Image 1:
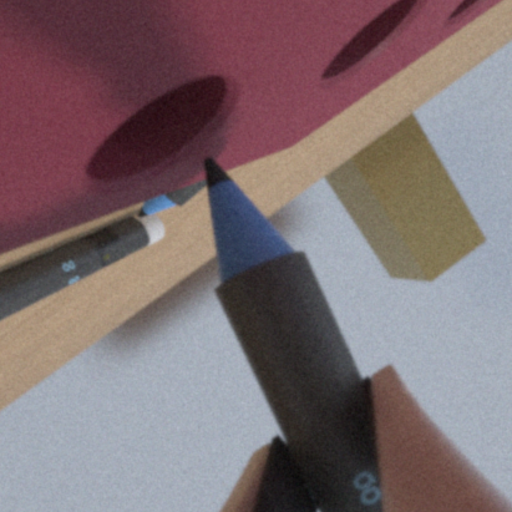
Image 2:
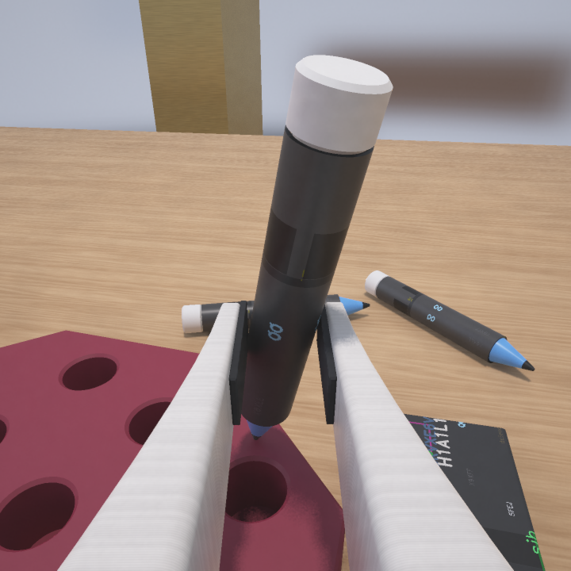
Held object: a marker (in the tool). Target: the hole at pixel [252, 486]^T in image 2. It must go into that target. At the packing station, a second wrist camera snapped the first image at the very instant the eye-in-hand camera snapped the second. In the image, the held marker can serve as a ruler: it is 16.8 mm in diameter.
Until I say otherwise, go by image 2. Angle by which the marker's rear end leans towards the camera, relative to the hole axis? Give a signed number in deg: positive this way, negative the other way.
13
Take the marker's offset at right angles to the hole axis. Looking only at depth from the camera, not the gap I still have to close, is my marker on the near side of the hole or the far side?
It's on the far side.
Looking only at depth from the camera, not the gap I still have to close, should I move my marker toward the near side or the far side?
Toward the near side.
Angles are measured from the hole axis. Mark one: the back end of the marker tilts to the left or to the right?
right
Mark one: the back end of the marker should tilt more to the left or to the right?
left
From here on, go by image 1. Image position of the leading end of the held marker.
(208, 159)
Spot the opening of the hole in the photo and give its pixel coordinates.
(166, 139)
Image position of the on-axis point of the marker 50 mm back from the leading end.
(332, 426)
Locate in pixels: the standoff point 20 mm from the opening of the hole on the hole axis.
(264, 270)
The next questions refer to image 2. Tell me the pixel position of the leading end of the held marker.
(255, 437)
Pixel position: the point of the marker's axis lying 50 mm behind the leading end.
(280, 336)
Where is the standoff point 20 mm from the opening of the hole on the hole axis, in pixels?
(249, 439)
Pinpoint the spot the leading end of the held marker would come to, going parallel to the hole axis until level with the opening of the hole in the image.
(255, 438)
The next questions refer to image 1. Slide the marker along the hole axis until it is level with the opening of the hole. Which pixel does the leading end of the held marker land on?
(206, 157)
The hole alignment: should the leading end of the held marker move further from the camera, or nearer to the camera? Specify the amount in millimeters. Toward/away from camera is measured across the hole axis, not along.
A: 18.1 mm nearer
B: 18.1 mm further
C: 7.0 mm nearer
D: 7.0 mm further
A
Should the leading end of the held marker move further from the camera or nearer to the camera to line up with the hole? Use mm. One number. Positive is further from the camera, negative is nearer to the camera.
-18.1
